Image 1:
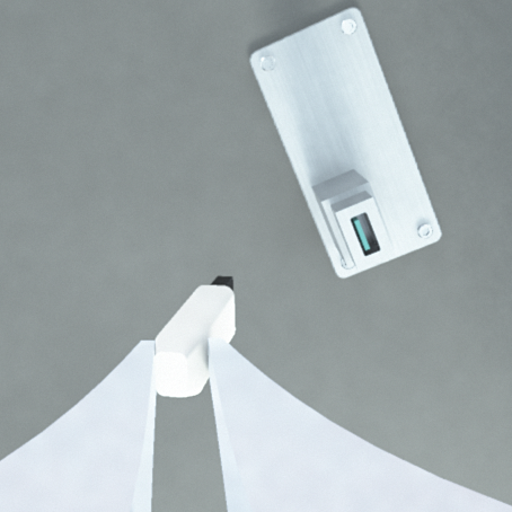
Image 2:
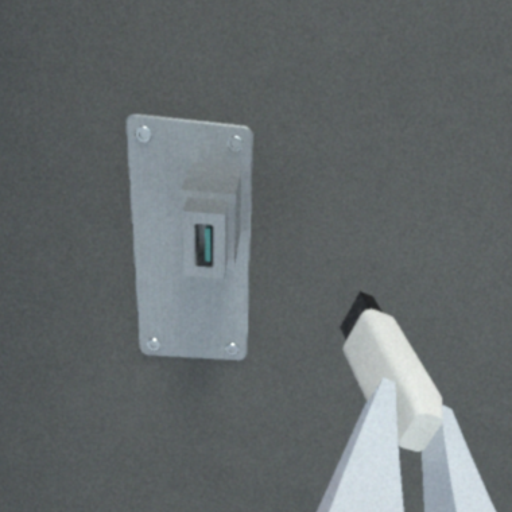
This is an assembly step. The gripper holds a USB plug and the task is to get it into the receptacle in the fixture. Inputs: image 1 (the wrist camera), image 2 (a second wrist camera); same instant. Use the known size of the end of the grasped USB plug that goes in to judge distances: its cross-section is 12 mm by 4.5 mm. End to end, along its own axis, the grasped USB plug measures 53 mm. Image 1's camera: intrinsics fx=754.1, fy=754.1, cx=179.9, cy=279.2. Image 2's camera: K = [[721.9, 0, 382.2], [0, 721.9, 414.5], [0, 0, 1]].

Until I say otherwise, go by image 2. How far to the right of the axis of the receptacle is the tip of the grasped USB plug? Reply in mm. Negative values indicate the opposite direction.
42.5
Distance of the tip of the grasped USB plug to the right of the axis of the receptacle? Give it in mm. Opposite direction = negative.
42.5
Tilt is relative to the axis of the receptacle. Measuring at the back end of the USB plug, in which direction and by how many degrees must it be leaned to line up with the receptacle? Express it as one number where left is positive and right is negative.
+11°
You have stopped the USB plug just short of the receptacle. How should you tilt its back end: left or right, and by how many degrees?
Left, 11°
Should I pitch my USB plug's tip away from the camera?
Yes.
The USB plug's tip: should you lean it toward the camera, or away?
away
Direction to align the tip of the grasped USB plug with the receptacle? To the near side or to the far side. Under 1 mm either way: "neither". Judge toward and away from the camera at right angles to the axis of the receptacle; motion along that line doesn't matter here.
Near side
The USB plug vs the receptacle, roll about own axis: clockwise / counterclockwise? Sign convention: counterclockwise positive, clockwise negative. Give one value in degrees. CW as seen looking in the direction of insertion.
-22
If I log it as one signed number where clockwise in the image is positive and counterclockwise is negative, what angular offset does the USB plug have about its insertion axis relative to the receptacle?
22°
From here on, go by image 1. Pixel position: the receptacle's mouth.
(365, 234)
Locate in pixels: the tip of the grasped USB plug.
(225, 297)
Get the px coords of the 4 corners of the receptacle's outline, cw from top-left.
(349, 218), (366, 211), (381, 250), (364, 257)
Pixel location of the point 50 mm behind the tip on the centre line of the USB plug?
(174, 369)
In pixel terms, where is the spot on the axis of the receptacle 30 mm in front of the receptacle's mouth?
(385, 259)
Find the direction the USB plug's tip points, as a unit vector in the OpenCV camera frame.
[0.27, -0.28, 0.92]
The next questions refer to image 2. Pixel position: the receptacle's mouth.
(204, 245)
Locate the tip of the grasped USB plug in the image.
(356, 311)
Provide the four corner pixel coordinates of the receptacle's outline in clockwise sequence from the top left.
(194, 223), (213, 224), (213, 267), (194, 266)
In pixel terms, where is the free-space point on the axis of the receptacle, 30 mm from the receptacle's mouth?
(192, 288)
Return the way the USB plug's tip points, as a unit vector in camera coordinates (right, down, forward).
[-0.29, -0.60, 0.75]
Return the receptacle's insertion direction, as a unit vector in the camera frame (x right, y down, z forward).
[-0.10, -0.55, 0.83]
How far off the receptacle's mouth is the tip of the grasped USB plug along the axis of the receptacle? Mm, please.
25.4 mm
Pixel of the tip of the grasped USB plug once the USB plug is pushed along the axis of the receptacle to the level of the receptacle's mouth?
(350, 275)
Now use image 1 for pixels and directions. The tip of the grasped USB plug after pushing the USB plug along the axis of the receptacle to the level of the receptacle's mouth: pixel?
(226, 272)
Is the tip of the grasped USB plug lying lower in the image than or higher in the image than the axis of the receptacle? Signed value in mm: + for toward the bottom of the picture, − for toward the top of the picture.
12.5
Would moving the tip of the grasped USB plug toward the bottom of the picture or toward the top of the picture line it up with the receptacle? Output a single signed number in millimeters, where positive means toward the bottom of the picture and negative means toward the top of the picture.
-12.5
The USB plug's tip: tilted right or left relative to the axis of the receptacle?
Right
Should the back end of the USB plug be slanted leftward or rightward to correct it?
It should be slanted rightward.
